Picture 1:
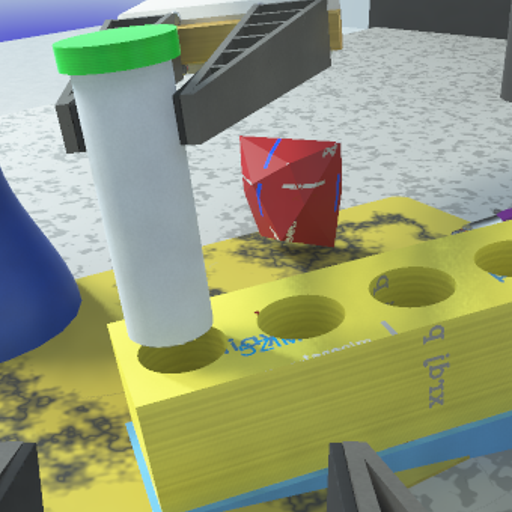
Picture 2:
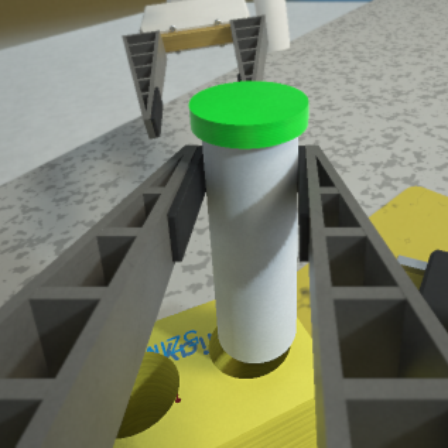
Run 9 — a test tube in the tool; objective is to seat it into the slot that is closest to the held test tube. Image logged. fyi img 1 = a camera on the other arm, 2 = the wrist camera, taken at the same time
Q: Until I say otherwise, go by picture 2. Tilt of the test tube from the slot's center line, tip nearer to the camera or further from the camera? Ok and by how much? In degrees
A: further, 3°
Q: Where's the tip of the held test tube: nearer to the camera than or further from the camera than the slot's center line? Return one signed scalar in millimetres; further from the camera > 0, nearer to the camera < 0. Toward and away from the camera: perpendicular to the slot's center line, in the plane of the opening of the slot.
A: -1
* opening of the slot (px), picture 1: (182, 348)
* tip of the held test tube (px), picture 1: (171, 328)
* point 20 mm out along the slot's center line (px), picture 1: (171, 291)
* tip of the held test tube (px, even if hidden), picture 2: (257, 329)
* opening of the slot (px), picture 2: (250, 341)
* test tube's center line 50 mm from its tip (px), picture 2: (253, 208)
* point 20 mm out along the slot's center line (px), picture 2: (248, 296)
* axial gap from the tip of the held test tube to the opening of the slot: 7 mm
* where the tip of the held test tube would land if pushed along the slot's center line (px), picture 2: (257, 344)
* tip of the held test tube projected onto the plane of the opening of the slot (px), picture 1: (175, 346)
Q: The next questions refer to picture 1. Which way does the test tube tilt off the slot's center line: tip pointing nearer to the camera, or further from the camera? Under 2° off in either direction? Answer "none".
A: nearer
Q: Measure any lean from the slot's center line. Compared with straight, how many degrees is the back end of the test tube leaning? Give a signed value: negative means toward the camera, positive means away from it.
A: +3°
